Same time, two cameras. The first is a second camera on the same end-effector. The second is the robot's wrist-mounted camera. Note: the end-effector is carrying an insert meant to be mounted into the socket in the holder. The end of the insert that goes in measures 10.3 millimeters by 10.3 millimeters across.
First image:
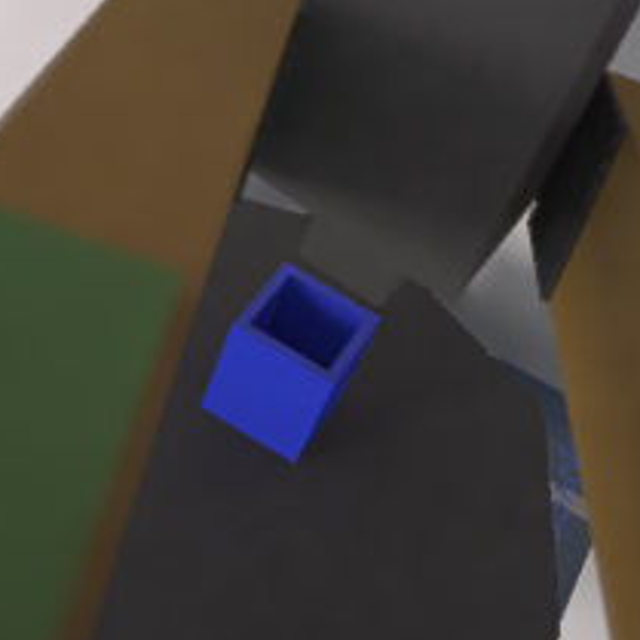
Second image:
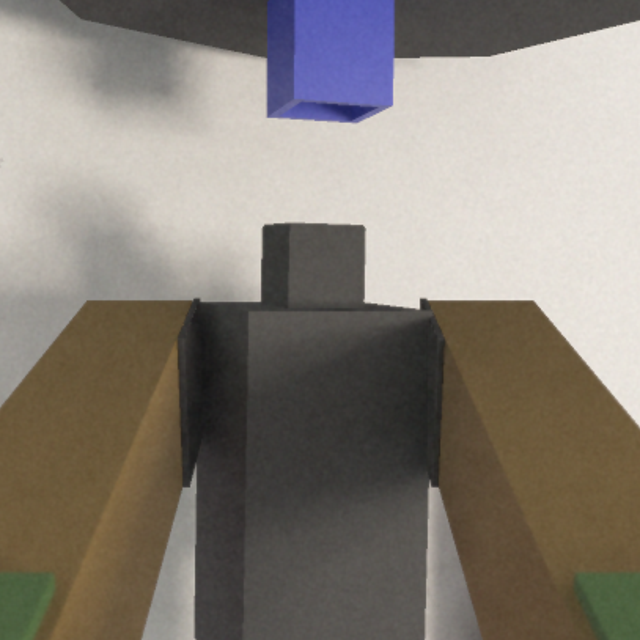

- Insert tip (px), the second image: (312, 224)
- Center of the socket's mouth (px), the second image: (327, 111)
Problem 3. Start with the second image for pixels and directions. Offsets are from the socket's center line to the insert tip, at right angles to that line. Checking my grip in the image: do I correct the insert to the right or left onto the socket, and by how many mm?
Right, 1.8 mm
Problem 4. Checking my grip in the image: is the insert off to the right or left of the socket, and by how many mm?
Left, 1.8 mm
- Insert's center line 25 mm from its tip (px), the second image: (308, 417)
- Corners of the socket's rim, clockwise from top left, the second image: (278, 116), (301, 101), (379, 107), (351, 121)
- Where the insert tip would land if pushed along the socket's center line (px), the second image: (313, 106)
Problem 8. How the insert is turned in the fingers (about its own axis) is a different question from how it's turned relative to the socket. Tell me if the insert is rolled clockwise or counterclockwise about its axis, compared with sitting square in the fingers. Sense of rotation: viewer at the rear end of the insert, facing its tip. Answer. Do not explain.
Clockwise
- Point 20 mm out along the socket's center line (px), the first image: (362, 201)
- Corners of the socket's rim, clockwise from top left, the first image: (290, 273), (366, 318), (328, 371), (248, 324)
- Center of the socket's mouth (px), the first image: (308, 321)
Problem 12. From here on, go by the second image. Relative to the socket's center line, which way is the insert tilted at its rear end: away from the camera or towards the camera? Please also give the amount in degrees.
2° away
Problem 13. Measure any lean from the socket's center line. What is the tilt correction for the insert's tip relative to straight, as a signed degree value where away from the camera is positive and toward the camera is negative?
+2°
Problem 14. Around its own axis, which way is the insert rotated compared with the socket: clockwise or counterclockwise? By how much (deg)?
5° clockwise
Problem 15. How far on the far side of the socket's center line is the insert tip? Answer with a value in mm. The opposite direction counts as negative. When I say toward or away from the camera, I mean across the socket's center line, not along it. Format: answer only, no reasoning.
-3.6
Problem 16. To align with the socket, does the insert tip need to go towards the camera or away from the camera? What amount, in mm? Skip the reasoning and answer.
3.6 mm away
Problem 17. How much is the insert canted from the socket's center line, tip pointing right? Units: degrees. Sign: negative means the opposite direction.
1
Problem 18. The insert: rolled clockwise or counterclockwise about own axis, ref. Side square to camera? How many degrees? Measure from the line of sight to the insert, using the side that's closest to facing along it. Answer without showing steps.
22° clockwise
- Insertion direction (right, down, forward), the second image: [0.01, -1.00, 0.00]
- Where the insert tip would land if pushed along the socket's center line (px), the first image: (319, 348)
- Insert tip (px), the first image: (360, 259)
